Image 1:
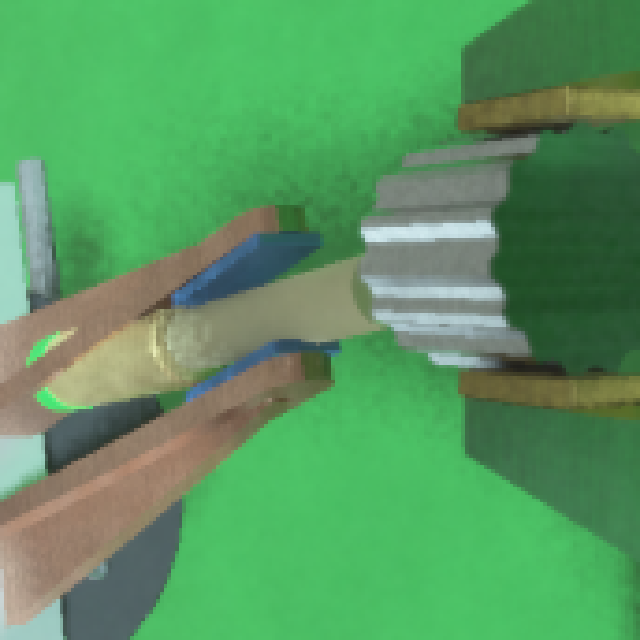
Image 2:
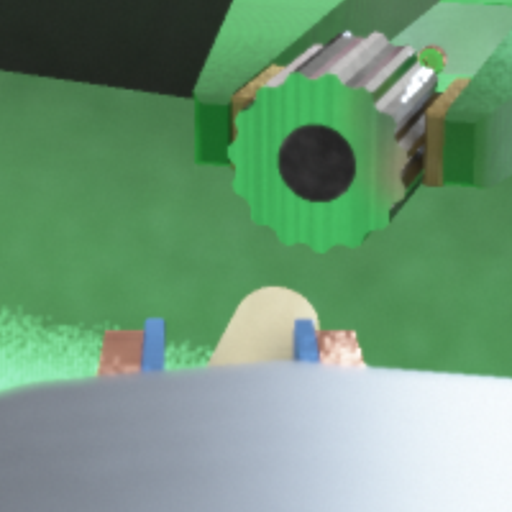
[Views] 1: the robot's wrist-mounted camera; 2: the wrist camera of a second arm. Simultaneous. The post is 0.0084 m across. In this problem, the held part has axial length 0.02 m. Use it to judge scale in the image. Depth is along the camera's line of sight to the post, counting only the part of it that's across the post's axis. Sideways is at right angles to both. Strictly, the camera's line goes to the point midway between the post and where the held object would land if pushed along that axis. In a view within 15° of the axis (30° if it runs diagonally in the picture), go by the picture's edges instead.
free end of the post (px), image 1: [384, 288]
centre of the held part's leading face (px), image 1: [452, 252]
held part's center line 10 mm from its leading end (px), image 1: [517, 250]
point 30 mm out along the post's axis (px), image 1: [564, 238]
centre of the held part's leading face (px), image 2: [316, 163]
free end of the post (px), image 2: [276, 328]
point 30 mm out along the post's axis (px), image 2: [313, 246]
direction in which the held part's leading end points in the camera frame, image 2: [-0.32, 0.36, -0.88]
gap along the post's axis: 26 mm
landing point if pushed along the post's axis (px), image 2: [283, 225]
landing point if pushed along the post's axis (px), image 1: [304, 295]
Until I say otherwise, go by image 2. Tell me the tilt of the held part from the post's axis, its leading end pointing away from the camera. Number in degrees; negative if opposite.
7
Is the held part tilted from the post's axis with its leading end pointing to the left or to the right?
left
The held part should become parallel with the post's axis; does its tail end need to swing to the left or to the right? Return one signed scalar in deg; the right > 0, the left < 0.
-7
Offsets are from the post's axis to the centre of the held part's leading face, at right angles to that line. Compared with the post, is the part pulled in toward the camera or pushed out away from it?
Pulled in
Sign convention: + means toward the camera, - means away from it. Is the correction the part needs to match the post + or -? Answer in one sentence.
The correction is -.
